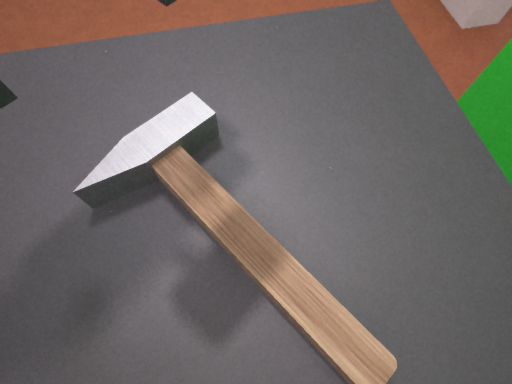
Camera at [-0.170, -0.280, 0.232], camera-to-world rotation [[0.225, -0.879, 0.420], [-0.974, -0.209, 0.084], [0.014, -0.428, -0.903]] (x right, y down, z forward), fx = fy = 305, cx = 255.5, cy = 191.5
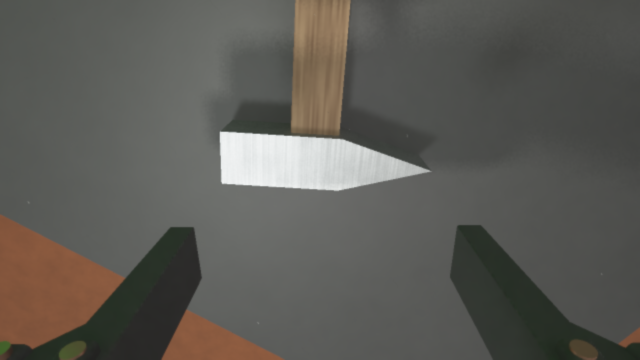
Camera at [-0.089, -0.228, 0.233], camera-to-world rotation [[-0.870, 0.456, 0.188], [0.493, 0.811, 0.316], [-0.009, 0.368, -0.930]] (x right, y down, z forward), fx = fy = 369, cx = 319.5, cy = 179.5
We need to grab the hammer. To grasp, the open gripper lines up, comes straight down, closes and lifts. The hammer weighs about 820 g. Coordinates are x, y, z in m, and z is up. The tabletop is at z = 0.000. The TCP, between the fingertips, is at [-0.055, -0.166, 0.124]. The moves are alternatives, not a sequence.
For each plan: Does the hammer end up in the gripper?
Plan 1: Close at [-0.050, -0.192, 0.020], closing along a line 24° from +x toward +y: No
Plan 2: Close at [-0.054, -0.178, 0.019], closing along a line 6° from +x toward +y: No
